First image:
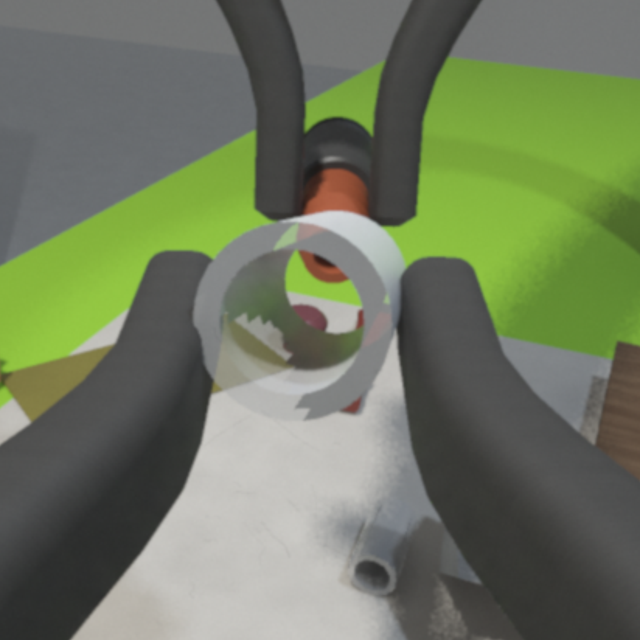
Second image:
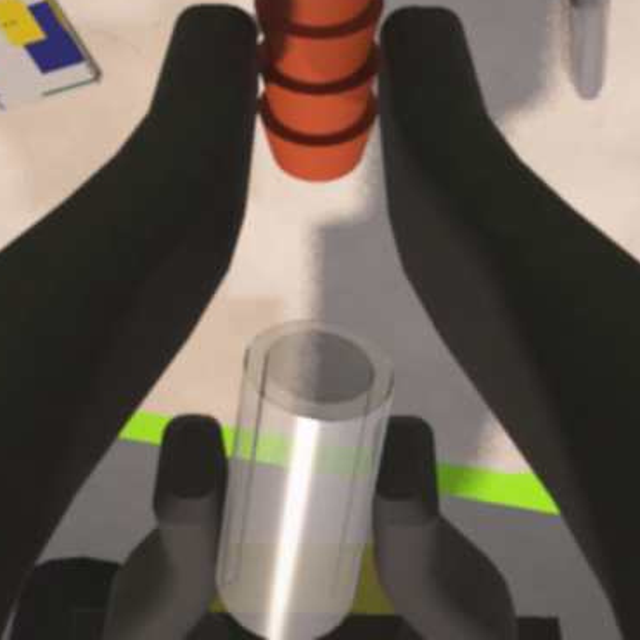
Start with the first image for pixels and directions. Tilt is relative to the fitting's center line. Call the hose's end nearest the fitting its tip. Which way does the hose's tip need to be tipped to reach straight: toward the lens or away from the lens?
Toward the lens, by 18°.
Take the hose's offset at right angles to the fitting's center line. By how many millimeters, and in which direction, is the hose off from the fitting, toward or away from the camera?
8 mm toward the camera
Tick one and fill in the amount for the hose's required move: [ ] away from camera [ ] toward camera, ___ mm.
Away from camera, 8 mm
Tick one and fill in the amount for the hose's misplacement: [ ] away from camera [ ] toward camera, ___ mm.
Toward camera, 8 mm
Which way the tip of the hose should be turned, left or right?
It should be turned to the left.
